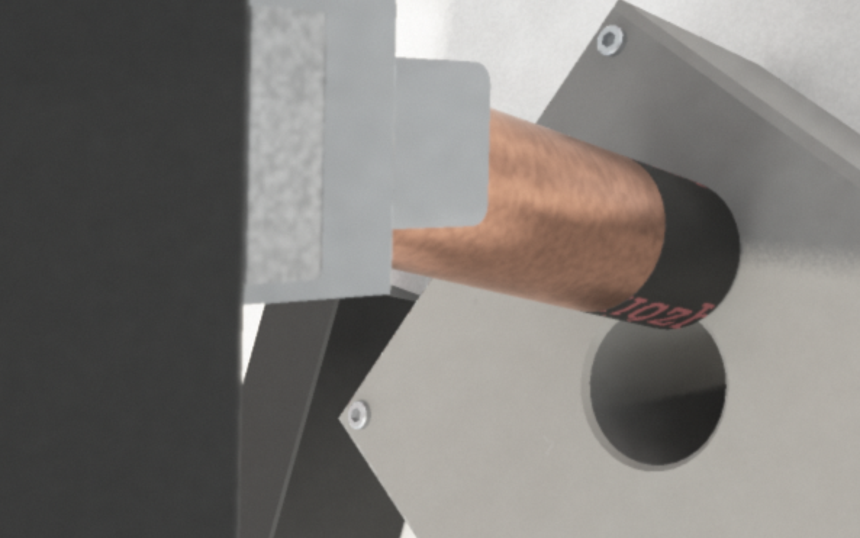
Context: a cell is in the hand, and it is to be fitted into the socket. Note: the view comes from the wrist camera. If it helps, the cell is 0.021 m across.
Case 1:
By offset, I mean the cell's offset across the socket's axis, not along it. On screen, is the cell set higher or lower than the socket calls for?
higher
